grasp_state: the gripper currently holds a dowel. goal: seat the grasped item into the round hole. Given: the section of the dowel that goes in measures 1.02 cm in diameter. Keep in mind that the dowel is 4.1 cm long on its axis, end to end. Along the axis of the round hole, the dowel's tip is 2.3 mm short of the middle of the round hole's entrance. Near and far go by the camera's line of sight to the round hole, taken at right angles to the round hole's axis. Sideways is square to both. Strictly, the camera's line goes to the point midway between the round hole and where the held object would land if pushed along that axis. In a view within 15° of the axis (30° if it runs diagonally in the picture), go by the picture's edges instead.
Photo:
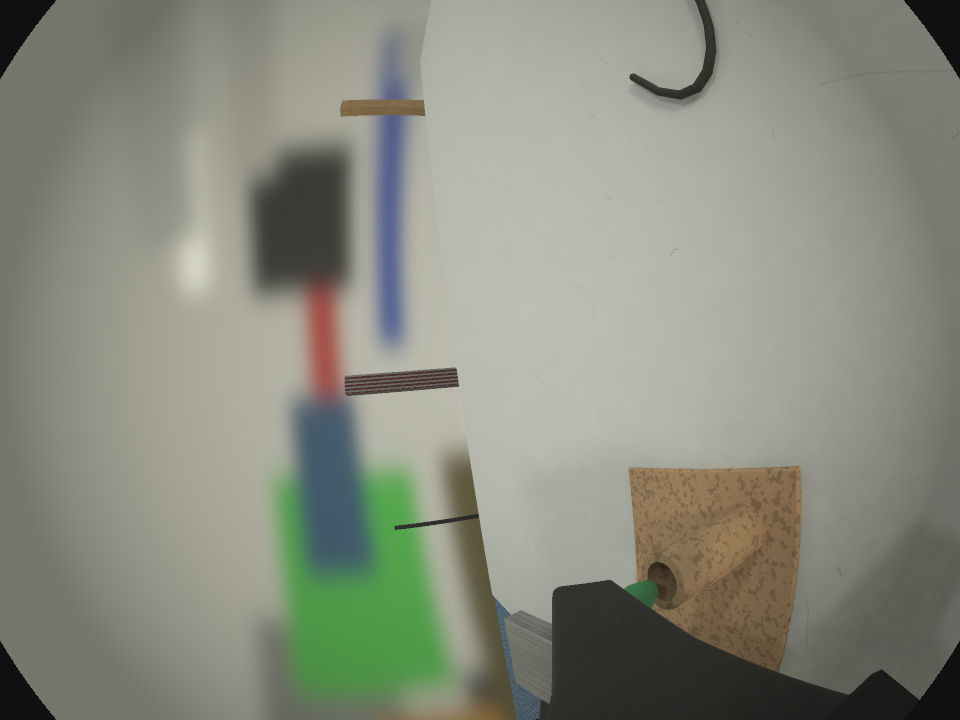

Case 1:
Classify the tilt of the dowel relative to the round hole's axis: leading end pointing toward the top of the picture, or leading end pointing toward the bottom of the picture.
up
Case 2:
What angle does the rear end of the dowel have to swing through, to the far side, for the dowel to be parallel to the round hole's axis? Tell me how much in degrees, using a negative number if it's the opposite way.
14
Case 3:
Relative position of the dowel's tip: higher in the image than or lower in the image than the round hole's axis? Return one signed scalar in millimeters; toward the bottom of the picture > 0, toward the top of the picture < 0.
0.2
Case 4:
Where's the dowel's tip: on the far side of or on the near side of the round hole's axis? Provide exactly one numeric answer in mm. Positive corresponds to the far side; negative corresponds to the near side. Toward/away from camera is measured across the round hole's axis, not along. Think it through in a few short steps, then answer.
Leading end at [649, 589], round hole at [661, 581]
Gap along the axis ≈ 2.3 mm
Pushed straight in, it lands at [655, 586]
Its miss has a component of 7.7 px to the far side
Scale that way ≈ 2.09 px/mm
Offset = 7.7 / 2.09 = 3.7 mm
Final answer: 3.7
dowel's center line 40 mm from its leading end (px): [545, 668]
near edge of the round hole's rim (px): [673, 575]
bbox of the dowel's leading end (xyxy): [639, 579, 658, 598]
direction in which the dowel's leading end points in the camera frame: [0.83, -0.02, 0.55]
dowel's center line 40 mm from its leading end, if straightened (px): [516, 641]
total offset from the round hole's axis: 3.7 mm
